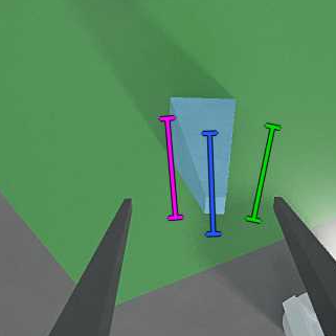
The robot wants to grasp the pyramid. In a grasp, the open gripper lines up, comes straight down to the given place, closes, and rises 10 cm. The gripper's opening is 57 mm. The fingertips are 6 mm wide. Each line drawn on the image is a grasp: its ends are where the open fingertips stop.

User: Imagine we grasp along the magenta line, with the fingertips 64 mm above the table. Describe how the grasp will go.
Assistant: The fingers miss it, and close on air.
